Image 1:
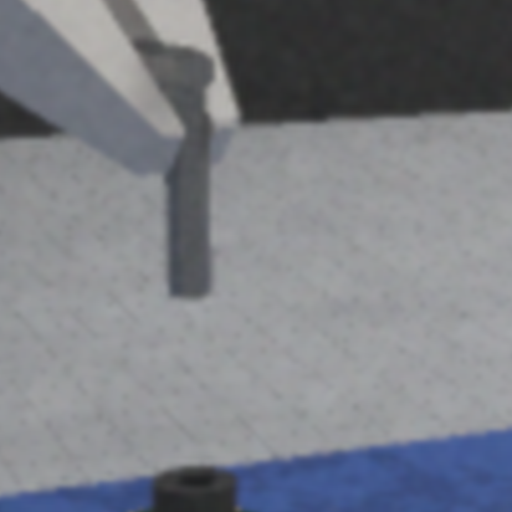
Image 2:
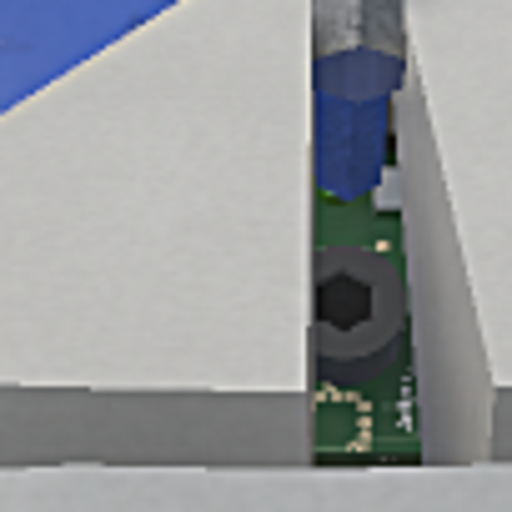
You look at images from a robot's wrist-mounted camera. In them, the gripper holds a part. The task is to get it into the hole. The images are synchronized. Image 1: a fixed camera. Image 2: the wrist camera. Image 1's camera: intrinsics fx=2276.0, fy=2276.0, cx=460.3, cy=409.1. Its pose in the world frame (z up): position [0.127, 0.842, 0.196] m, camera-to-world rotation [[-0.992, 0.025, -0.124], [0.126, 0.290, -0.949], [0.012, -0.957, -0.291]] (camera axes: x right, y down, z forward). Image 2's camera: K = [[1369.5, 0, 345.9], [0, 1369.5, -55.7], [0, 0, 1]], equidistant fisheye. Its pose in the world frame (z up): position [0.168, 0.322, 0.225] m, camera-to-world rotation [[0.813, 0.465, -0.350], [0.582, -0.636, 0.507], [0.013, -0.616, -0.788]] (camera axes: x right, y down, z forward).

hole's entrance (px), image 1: (194, 479)
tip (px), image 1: (190, 295)
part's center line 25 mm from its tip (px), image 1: (187, 175)
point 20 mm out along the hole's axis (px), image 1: (192, 388)
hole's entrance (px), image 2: (343, 300)
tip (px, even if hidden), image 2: (347, 169)
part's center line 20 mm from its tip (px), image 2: (350, 80)
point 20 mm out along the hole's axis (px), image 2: (345, 241)
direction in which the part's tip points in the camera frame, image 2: [-0.01, 0.62, 0.79]
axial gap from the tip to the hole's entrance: 39.7 mm
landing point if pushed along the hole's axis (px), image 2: (344, 300)
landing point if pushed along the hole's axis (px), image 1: (194, 479)

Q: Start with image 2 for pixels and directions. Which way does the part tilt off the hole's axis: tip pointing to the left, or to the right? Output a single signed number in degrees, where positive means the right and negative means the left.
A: 0
